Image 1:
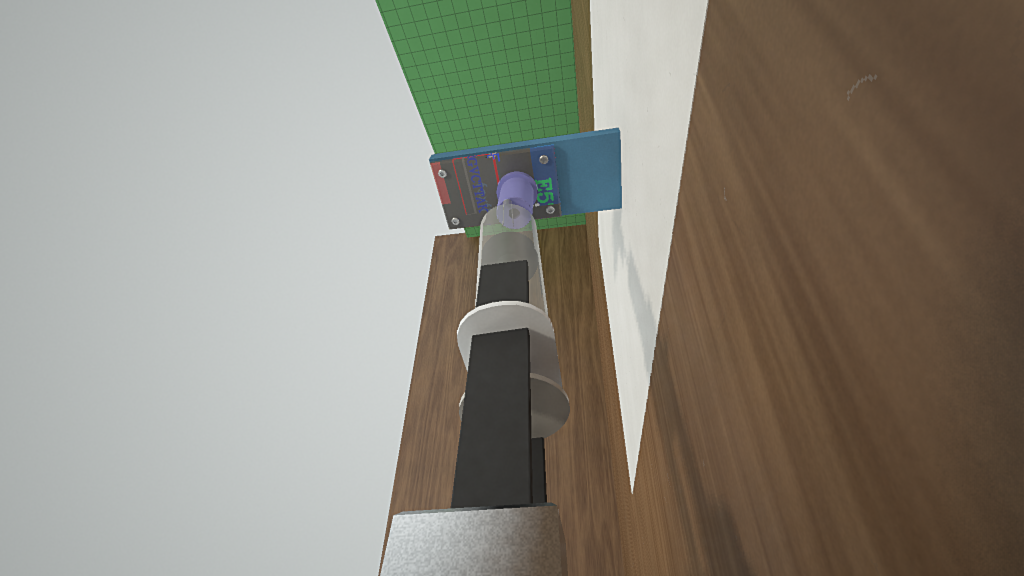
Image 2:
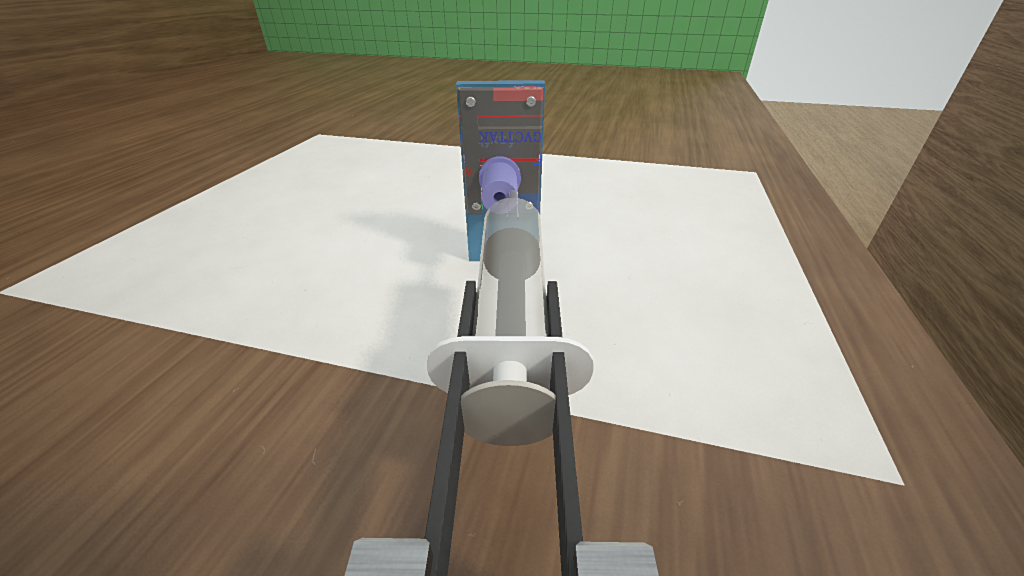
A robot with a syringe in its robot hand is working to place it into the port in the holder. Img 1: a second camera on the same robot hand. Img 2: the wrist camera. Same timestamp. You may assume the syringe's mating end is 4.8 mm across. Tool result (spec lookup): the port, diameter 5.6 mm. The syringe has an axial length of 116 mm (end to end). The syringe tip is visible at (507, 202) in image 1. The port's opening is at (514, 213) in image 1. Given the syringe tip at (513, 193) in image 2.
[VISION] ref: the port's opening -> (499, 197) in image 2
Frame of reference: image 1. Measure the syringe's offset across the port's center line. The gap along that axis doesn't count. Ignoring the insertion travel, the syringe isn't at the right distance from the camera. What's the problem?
It's too close to the camera.
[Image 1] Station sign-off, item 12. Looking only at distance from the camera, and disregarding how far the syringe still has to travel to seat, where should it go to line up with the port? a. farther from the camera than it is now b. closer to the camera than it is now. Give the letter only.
a
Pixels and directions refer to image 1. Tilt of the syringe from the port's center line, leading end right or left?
left
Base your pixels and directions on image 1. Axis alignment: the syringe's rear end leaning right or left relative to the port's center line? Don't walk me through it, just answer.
right
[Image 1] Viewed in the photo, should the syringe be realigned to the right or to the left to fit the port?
Right
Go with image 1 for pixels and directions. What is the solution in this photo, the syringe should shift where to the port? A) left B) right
B
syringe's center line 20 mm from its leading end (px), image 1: (508, 224)
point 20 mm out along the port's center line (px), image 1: (511, 235)
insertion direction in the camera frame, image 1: [0.07, -0.61, 0.79]
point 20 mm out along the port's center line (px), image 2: (499, 217)
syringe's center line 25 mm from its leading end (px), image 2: (512, 223)
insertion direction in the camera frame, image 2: [-0.01, -0.59, 0.81]
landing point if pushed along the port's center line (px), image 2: (513, 193)
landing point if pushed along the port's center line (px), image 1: (507, 202)
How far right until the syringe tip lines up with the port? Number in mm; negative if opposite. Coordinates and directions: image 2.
-6.2
